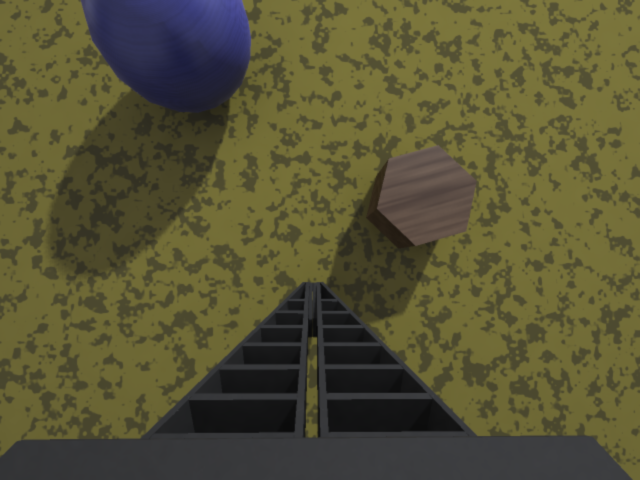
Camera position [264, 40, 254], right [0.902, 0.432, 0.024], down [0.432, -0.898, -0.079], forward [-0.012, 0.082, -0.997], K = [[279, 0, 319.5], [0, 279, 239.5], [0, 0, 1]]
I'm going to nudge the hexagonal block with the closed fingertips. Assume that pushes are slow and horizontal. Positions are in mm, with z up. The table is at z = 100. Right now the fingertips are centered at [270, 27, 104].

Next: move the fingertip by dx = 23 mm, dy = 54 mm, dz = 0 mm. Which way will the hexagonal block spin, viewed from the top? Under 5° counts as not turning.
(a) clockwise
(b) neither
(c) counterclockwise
b
